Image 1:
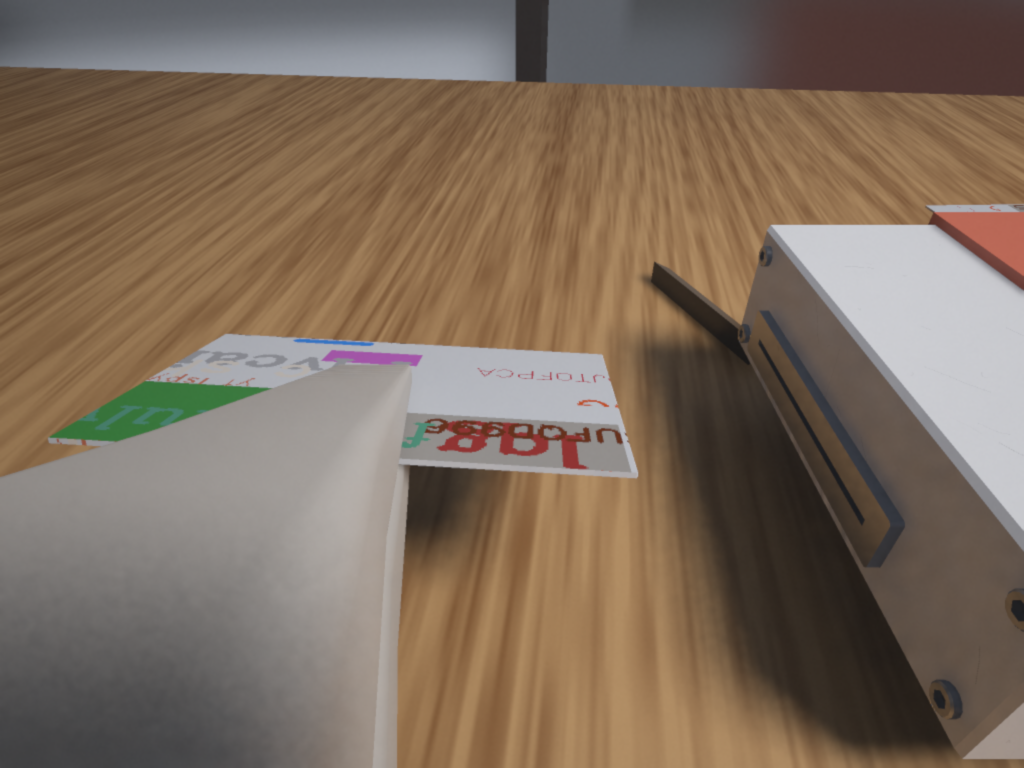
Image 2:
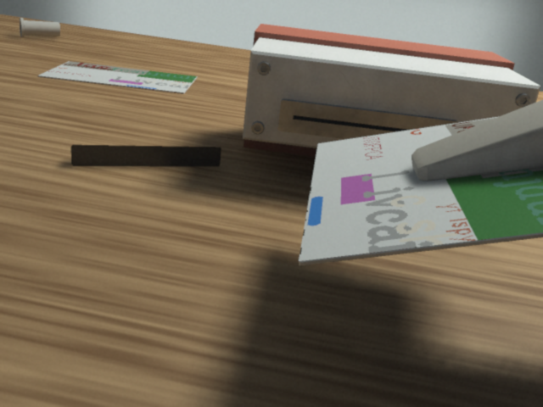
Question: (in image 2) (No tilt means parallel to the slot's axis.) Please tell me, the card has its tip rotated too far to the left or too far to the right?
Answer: Too far to the right.

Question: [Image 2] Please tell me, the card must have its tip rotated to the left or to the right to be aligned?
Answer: To the left.

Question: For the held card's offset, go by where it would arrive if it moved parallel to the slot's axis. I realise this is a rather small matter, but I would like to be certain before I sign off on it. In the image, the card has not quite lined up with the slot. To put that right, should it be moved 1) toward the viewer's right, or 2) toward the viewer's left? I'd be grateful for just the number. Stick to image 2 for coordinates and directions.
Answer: 2

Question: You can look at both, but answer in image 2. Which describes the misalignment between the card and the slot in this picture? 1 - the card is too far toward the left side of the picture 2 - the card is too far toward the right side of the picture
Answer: 2

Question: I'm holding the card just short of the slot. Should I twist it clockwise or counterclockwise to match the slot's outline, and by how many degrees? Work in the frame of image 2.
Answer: Clockwise, 17 degrees.

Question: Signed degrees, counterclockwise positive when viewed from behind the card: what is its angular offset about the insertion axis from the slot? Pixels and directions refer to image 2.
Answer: +17

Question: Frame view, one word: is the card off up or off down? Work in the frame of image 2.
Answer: up

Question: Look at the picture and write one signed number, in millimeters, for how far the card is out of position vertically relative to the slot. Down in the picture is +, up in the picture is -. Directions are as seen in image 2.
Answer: -9 mm

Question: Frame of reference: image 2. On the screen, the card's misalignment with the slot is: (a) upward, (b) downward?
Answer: (a) upward

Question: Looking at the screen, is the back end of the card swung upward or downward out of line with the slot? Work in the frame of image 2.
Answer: upward

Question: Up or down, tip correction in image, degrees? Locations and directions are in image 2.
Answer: Up 2°

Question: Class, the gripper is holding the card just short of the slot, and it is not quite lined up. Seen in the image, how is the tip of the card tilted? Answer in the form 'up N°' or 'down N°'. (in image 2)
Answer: down 2°
